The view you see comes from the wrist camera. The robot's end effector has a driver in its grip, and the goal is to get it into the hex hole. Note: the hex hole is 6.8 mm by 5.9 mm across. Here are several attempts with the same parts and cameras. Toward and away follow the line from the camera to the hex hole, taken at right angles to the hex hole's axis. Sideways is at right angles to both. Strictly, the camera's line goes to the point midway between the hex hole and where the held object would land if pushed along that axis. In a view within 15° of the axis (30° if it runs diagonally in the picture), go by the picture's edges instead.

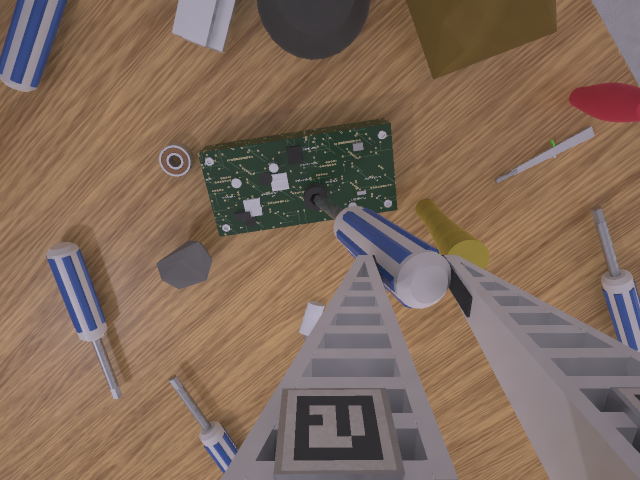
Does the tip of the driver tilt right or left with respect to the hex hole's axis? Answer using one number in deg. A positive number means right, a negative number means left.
-13

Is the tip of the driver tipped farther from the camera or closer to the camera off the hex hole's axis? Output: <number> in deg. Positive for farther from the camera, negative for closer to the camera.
5

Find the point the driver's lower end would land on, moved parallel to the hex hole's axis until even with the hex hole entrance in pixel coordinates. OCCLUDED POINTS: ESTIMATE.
(318, 198)

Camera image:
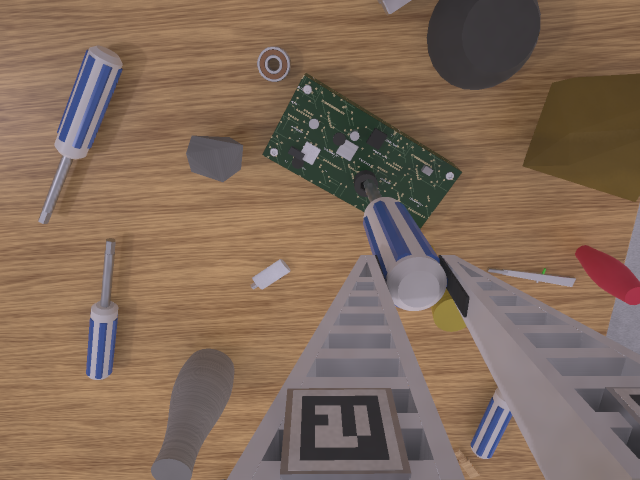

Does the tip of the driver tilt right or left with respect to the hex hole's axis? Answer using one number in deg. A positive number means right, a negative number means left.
-3

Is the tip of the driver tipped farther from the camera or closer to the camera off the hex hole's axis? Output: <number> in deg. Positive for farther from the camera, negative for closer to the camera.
2

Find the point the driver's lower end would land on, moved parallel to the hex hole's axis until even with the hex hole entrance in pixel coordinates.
(367, 179)

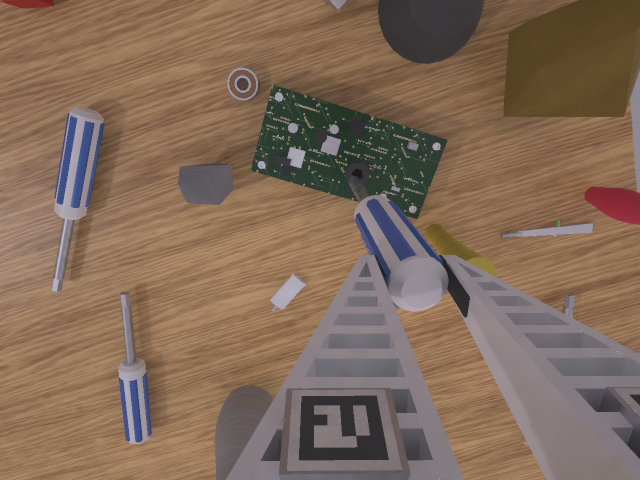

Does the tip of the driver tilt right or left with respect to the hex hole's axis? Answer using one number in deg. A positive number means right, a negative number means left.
-3

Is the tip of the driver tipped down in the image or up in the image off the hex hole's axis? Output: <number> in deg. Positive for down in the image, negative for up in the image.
-4

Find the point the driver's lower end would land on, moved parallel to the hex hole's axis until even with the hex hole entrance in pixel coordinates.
(351, 176)

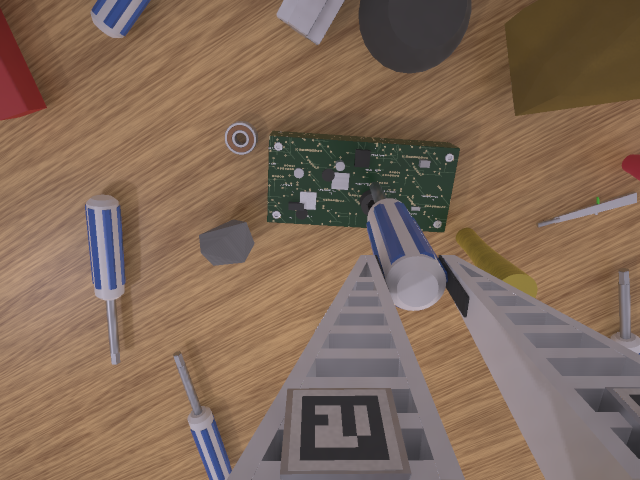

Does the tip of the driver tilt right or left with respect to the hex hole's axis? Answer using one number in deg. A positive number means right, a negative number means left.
1

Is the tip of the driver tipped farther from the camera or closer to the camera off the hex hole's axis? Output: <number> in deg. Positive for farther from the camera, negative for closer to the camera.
2

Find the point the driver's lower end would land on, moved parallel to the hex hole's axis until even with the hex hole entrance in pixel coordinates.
(374, 186)

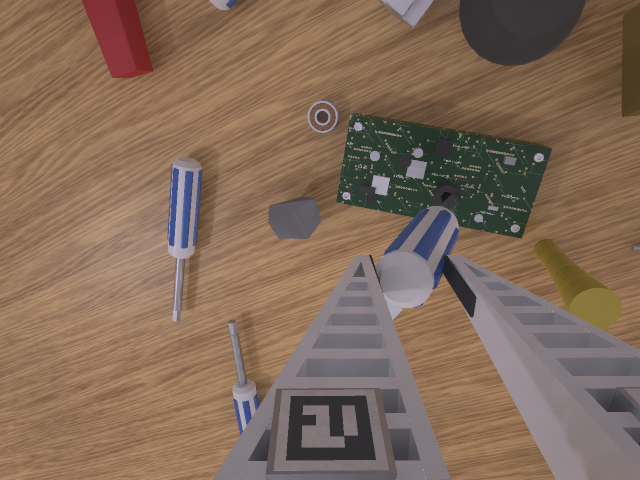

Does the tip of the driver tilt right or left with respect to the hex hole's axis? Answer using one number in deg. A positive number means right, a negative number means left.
12

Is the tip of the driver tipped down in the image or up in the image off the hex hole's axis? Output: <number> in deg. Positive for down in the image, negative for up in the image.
2

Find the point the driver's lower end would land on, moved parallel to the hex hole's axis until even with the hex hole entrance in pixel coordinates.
(453, 199)

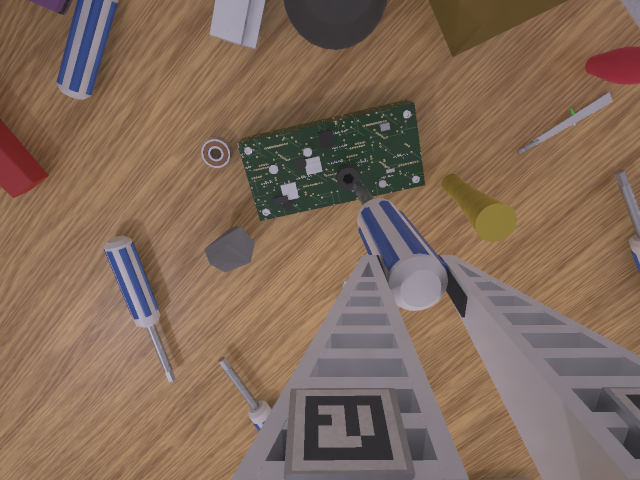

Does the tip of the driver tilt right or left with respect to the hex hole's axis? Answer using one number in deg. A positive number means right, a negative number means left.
-3

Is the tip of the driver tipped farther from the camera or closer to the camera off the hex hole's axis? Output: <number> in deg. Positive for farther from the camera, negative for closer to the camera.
1

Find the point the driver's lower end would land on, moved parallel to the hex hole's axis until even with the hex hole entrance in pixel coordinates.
(355, 177)

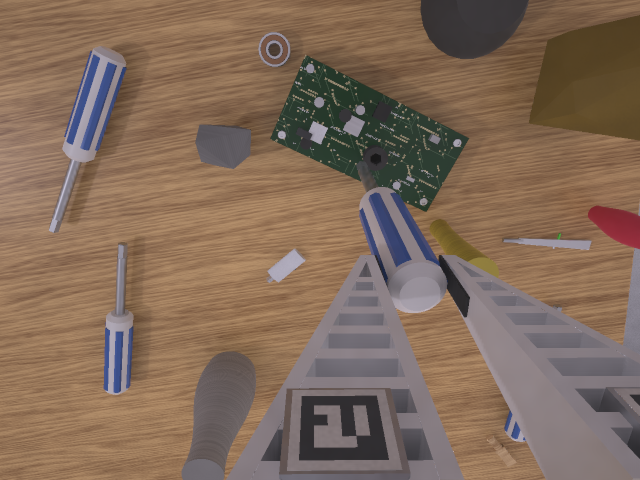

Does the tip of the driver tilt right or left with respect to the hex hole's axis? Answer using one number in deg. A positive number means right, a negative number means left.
-2

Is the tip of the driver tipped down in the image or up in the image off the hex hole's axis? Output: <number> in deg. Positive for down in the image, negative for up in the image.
-6

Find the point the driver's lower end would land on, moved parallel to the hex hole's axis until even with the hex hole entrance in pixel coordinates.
(358, 160)

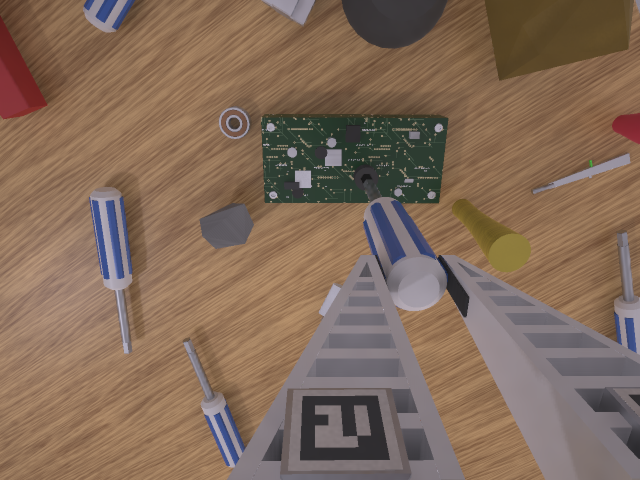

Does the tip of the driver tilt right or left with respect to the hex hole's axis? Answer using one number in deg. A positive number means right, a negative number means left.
0

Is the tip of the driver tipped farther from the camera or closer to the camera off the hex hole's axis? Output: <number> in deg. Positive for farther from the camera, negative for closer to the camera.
0

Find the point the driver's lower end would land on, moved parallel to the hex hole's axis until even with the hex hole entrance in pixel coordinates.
(366, 179)
